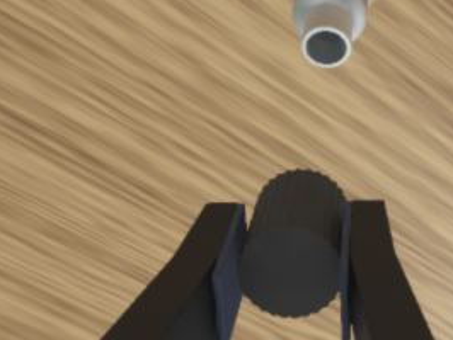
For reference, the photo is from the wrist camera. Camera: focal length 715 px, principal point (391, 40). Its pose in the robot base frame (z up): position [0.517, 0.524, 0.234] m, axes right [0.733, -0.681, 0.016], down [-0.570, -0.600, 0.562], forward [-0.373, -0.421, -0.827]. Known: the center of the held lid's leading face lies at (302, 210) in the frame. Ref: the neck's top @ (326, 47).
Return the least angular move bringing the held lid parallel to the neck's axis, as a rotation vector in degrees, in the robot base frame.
[12, -12, 0]
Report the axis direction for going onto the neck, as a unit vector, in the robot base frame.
[0.00, 0.00, -1.00]
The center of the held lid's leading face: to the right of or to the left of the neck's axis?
left
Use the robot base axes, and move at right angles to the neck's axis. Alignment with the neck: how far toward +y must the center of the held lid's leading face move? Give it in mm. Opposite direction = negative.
-1.4
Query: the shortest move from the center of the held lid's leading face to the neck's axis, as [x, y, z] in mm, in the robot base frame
[1.1, -1.4, 0.0]
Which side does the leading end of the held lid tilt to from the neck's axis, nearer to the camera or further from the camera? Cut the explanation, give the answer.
further
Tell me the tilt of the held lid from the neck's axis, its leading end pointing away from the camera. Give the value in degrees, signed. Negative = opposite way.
+17
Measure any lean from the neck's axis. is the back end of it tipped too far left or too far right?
left
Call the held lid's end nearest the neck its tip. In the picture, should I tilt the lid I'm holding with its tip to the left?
Yes
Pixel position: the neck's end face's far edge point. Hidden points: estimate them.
(324, 68)
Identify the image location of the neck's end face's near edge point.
(328, 26)
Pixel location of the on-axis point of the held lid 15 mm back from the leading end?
(296, 242)
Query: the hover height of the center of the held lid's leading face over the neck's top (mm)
73.4 mm
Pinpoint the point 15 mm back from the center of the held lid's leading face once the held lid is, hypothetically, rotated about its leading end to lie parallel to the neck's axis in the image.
(296, 257)
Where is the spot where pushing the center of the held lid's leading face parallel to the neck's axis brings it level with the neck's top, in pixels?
(321, 47)
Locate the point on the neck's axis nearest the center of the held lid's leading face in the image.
(309, 210)
